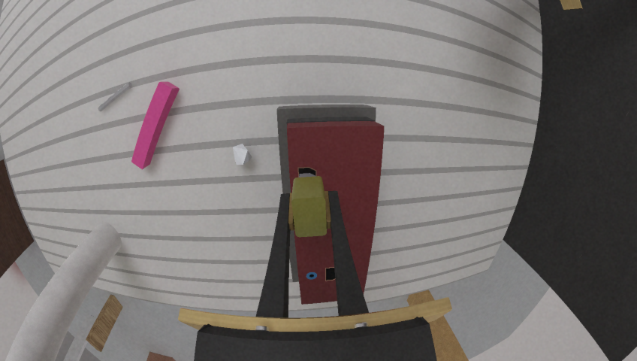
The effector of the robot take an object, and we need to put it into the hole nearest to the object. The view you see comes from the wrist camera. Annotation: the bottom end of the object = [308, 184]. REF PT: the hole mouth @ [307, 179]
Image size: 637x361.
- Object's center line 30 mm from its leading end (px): [309, 208]
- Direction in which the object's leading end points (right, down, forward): [-0.05, -0.40, 0.92]
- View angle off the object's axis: 24 deg
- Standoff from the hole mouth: 12 mm
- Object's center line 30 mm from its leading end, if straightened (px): [312, 208]
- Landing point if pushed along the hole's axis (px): [307, 177]

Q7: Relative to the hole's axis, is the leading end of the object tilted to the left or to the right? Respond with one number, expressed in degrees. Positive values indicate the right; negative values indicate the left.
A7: 3

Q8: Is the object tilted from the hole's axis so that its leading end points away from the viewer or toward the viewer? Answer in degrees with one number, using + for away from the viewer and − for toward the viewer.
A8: 1
